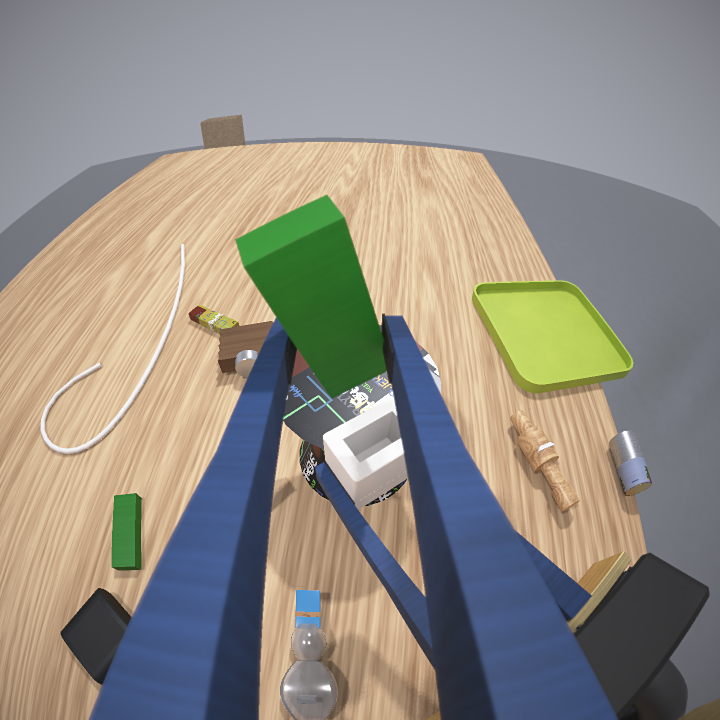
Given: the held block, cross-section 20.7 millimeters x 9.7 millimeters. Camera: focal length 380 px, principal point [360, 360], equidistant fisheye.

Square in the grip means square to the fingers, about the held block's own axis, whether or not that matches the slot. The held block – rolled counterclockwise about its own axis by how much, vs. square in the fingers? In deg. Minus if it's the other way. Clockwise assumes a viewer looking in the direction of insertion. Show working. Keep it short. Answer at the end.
Across its leading end, its midline runs from [326, 386] to [385, 357]
Square in the fingers, that would run from [324, 376] to [388, 367]
So it's rolled about 22° counterclockwise
=> 22
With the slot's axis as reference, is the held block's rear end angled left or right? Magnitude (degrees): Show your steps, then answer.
Leading end at [356, 371]
50 mm back along its center line: [301, 258]
If it were straight, that would be at [362, 227]
The difference has a component of 54.5 px left
At about 4.67 px/mm, that's 54.5 / 4.67 = 11.7 mm
Its rear end leans asin(11.7 / 50) = 14° that way, so its leading end points right
=> 14° left
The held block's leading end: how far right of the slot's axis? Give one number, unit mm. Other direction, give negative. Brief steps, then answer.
Leading end at [356, 371], slot at [376, 435]
Gap along the axis ≈ 25.5 mm
Pushed straight in, it lands at [354, 416]
Its miss has a component of 24.2 px left
Scale that way ≈ 2.8 px/mm
Offset = 24.2 / 2.8 = 8.6 mm
=> -8.6
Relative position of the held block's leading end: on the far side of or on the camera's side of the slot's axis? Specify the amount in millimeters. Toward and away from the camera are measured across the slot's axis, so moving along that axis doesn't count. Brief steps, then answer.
Leading end at [356, 371], slot at [376, 435]
Gap along the axis ≈ 25.5 mm
Pushed straight in, it lands at [354, 416]
Its miss has a component of 17.6 px away from the camera
Scale that way ≈ 2.38 px/mm
Offset = 17.6 / 2.38 = 7.4 mm
=> 7.4 mm to the far side
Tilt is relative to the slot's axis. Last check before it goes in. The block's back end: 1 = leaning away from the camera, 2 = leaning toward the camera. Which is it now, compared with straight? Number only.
2
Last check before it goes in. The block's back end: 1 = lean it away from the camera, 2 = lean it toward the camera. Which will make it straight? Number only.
1
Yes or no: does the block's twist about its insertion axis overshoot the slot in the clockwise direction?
Yes
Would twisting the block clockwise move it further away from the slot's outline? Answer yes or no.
Yes
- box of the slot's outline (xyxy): [342, 410, 410, 462]
